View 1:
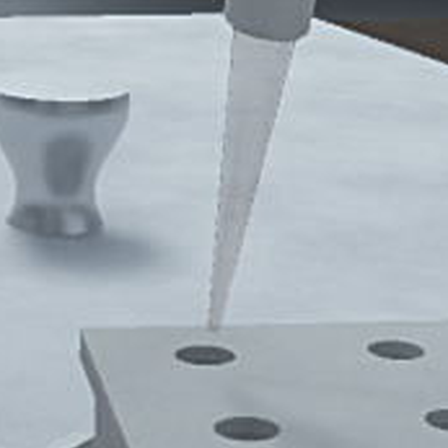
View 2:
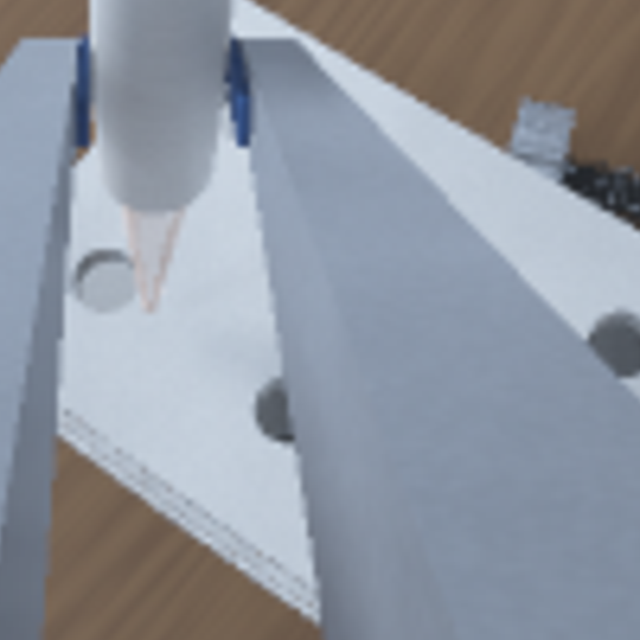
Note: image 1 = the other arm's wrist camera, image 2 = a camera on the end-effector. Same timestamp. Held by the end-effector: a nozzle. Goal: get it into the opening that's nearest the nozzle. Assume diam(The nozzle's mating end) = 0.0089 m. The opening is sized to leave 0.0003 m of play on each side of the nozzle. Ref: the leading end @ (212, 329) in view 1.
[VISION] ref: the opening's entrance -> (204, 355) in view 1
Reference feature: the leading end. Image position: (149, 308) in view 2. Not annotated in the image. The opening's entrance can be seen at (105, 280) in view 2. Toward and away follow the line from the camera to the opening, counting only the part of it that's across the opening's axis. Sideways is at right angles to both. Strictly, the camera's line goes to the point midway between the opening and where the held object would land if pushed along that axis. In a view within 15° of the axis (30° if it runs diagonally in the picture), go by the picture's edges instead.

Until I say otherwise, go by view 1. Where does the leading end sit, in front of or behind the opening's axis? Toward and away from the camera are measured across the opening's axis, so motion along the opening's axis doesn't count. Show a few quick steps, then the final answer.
View 1: leading end at (212, 329), opening at (204, 355)
View 2: leading end at (149, 308), opening at (105, 280)
Let g be the gap along the axis, d the offset away from view 1's camera, and s the offset to the right in view 1
s ≈ 1.1 mm
In view 1 it looks 3.9 mm out along the axis: 0.94 g + 0.33 d = 3.9
In view 2 it looks -5.8 mm out along the axis: 0.37 g + 0.9 d + 0.22 s = -5.8
Solving: g = 7.6 mm, d = -9.8 mm
So: In front

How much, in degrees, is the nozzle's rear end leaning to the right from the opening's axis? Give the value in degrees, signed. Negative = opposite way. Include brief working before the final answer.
Leading end at (212, 329)
30 mm back along its center line: (245, 141)
If it were straight, that would be at (220, 133)
The difference has a component of 25.3 px to the right
At about 7.02 px/mm, that's 25.3 / 7.02 = 3.6 mm
Its rear end leans asin(3.6 / 30) = 7° that way, so its leading end points to the left
So: 7

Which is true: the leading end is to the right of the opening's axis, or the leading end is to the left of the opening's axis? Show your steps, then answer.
Leading end at (212, 329), opening at (204, 355)
Gap along the axis ≈ 7.6 mm
Pushed straight in, it lands at (211, 377)
Its miss has a component of 7.1 px to the right
Scale that way ≈ 6.58 px/mm
Offset = 7.1 / 6.58 = 1.1 mm
So: Right

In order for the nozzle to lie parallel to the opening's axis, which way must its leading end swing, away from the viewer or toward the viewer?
Toward
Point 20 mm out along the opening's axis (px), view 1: (209, 231)
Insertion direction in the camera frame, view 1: [-0.09, 0.94, 0.34]
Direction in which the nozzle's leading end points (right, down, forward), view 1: [-0.22, 0.89, 0.41]
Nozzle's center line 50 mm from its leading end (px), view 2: (155, 149)
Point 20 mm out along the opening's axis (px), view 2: (79, 227)
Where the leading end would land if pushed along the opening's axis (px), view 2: (157, 325)

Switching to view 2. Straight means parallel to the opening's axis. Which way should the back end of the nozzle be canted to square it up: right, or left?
It should be canted left.

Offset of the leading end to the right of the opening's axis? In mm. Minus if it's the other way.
3.6

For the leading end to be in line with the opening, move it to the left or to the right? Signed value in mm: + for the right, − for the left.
-3.6
